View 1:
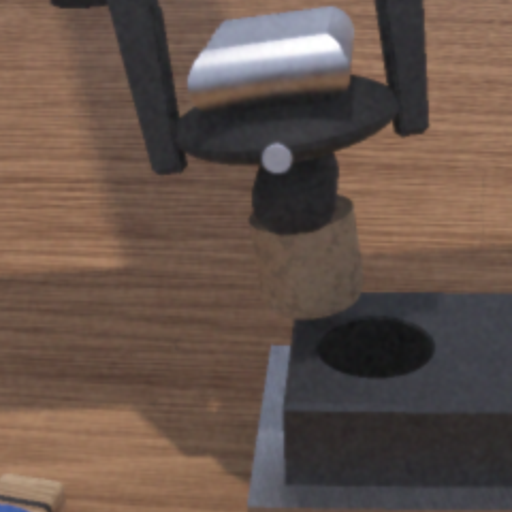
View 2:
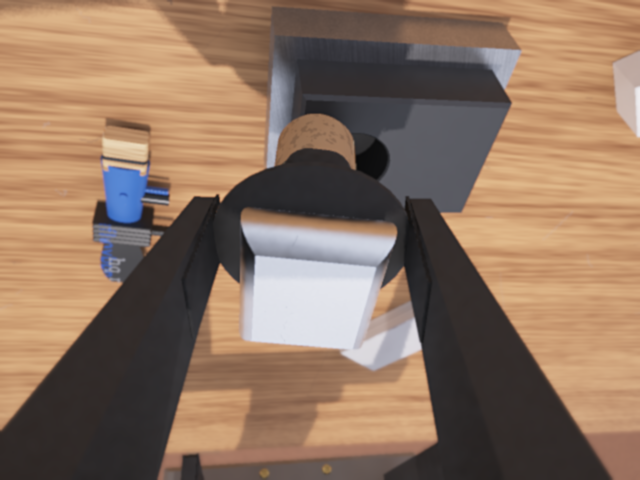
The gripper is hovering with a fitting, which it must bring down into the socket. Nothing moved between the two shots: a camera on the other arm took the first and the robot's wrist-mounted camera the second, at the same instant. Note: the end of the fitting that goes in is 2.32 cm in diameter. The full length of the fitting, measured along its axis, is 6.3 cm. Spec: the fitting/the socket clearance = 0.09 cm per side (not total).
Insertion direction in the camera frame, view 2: [-0.11, -0.75, 0.65]
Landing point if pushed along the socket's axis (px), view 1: (315, 316)
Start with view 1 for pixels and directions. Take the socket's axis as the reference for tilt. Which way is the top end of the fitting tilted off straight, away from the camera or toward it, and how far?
Away from the camera, 4 degrees
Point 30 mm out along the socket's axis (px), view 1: (377, 221)
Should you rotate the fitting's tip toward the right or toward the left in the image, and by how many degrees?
Toward the left, 8°
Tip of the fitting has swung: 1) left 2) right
2
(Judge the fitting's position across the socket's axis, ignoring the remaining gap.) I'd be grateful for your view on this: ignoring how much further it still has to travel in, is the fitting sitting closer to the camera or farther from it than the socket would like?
farther
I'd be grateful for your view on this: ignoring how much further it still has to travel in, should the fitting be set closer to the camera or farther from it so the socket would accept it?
closer
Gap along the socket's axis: 4.7 mm
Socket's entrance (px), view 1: (375, 345)
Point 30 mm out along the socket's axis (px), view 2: (366, 232)
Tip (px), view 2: (315, 143)
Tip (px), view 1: (314, 298)
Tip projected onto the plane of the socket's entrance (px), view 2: (314, 133)
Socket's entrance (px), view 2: (351, 165)
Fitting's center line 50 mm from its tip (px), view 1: (280, 85)
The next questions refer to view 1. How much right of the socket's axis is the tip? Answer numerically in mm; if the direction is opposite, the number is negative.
-13.4
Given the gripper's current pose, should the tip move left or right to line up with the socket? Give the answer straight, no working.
Right
